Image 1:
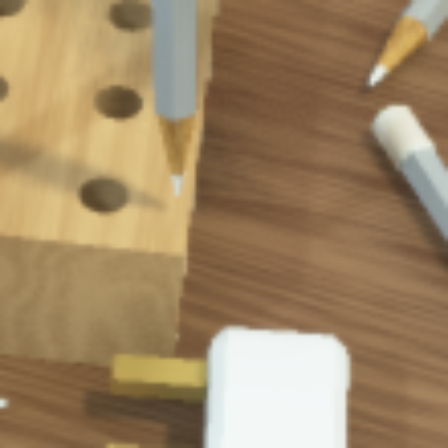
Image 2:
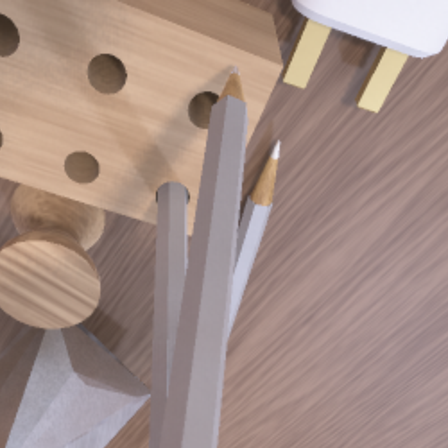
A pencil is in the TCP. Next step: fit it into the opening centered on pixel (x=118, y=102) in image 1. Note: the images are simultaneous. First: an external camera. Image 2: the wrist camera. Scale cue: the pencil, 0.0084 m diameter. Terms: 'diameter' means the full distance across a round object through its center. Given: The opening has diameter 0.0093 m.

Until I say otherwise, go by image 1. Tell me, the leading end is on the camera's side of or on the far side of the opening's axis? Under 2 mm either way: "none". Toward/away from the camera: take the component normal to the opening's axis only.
camera's side
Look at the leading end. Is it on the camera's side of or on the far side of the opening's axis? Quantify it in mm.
27.4 mm to the camera's side
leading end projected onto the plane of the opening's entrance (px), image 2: [234, 59]
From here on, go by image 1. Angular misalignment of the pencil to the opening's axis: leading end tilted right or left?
right
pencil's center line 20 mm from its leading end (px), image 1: [176, 103]
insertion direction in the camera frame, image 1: [-0.04, 0.65, 0.76]
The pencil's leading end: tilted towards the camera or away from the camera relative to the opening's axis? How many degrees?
5 degrees towards
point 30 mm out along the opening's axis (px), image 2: [97, 139]
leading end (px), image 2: [235, 67]
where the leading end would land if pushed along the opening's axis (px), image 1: [176, 210]
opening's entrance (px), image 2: [107, 74]
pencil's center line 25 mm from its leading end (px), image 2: [228, 128]
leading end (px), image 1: [177, 194]
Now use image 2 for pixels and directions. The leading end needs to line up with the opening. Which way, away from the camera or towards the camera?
away
